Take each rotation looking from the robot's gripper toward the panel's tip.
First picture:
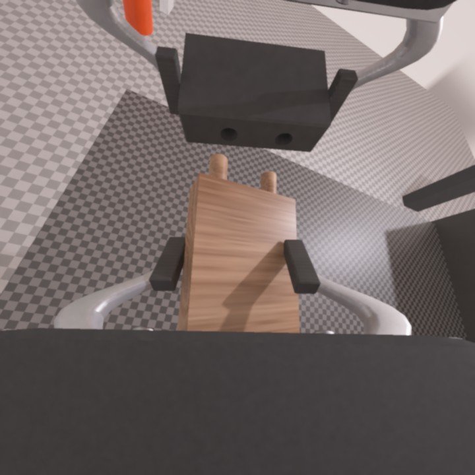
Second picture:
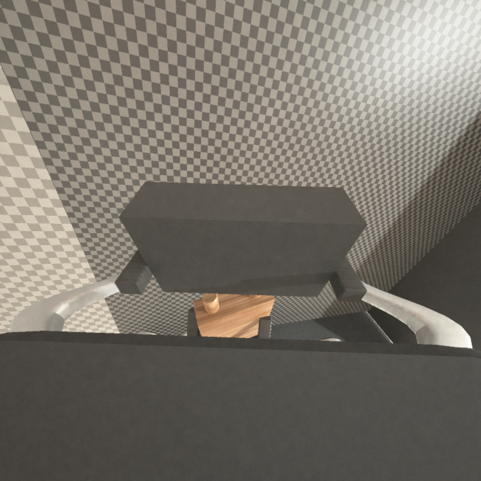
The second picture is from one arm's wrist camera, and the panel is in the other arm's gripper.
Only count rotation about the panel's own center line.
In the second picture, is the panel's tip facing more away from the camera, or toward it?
Toward

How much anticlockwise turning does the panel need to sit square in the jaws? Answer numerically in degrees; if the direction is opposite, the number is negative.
26
